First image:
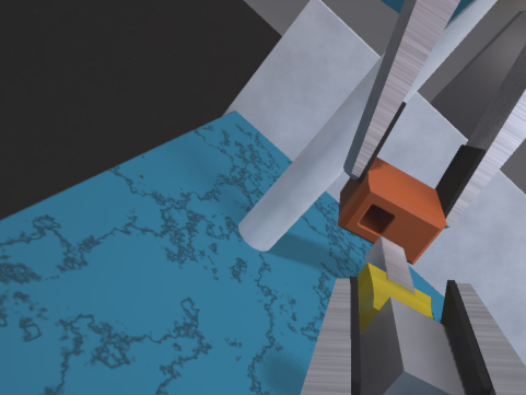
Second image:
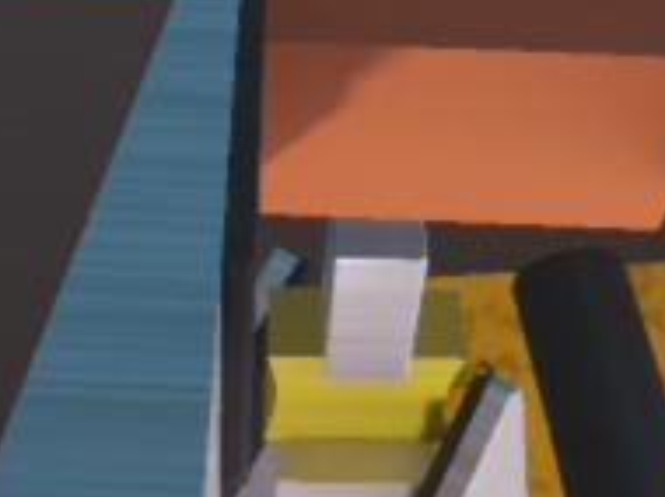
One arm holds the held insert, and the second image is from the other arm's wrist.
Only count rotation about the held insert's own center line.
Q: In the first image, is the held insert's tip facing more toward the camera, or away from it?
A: away
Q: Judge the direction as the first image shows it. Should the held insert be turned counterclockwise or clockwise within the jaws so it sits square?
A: counterclockwise
